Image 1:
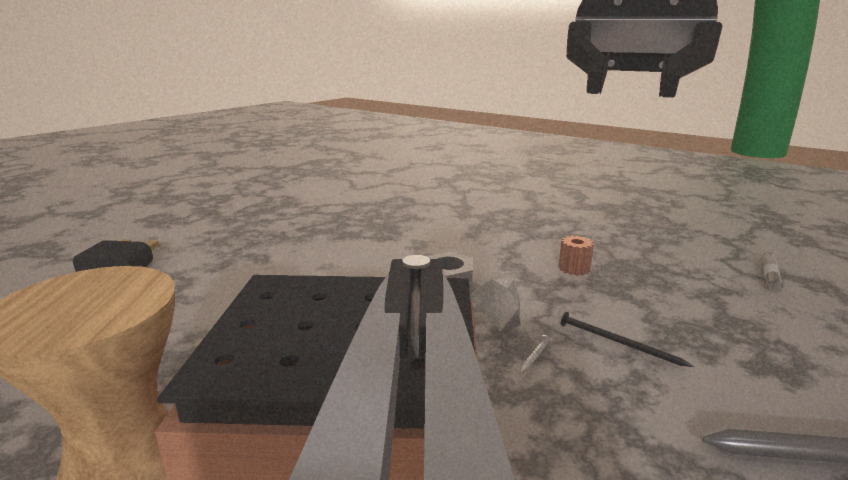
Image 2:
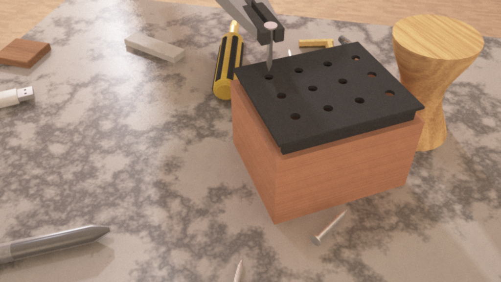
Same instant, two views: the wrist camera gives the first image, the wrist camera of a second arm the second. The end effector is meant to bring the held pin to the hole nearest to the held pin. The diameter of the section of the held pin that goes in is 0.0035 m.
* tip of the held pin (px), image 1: (417, 356)
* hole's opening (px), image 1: (419, 363)
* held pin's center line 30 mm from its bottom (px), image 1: (416, 266)
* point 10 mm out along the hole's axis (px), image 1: (419, 336)
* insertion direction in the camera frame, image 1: [0.00, 0.92, 0.38]
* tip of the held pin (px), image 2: (268, 70)
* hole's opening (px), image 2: (268, 77)
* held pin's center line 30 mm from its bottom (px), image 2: (270, 28)
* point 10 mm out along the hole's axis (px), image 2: (268, 63)
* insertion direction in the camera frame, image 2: [0.01, 0.73, 0.68]
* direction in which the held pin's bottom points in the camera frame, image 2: [0.00, 0.71, 0.70]
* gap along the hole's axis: 3.5 mm
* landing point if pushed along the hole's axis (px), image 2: (268, 75)
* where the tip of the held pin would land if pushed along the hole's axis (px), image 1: (417, 366)
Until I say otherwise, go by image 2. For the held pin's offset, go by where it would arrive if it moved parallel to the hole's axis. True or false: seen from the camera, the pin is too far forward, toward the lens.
False
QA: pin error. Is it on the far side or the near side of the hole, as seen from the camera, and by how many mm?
Far side, 1.5 mm
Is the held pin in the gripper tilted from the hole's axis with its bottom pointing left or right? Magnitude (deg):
left, 1.0 deg
